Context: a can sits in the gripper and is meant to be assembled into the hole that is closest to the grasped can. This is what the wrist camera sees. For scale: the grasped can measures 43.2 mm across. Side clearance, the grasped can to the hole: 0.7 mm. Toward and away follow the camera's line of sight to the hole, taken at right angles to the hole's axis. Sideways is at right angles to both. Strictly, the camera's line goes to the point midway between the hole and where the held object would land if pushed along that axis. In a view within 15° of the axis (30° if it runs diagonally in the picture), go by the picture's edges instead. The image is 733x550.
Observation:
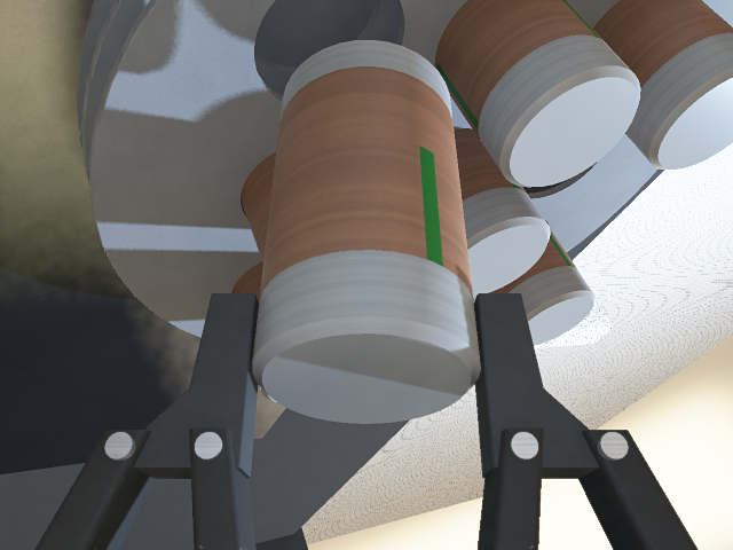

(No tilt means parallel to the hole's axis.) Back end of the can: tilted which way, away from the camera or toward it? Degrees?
Toward the camera, 9°
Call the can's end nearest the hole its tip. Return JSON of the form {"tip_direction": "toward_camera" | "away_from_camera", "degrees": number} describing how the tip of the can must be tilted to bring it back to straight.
{"tip_direction": "toward_camera", "degrees": 9}
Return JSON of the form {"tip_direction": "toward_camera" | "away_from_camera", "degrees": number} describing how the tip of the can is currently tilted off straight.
{"tip_direction": "away_from_camera", "degrees": 9}
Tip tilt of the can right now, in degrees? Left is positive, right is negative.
-19°
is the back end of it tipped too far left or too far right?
left
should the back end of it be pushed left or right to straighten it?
right
